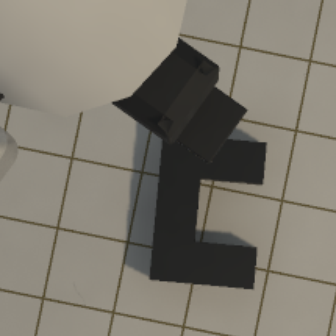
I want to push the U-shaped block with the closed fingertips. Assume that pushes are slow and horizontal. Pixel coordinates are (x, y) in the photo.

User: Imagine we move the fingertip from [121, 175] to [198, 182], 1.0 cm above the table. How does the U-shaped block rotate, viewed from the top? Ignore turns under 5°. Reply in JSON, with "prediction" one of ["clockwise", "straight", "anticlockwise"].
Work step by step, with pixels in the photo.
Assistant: In the photo, it goes mostly right.
The center of mass is at [200, 210].
The push's line passes above the center of mass.
Pushing right, above the center of mass, turns it clockwise.
Answer: {"prediction": "clockwise"}
